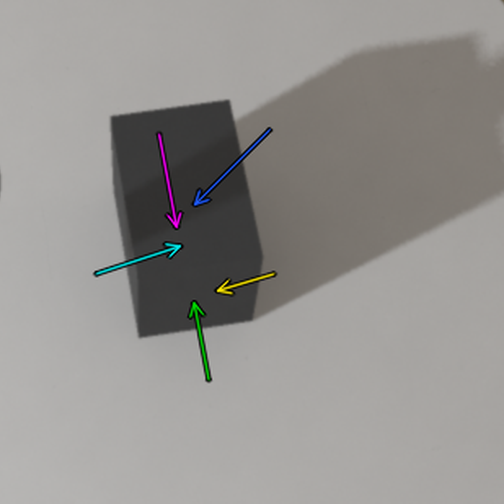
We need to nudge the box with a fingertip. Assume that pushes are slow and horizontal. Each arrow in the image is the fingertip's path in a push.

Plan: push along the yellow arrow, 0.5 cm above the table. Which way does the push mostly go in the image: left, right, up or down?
left

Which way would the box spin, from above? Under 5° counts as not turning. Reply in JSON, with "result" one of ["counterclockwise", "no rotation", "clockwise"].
{"result": "clockwise"}
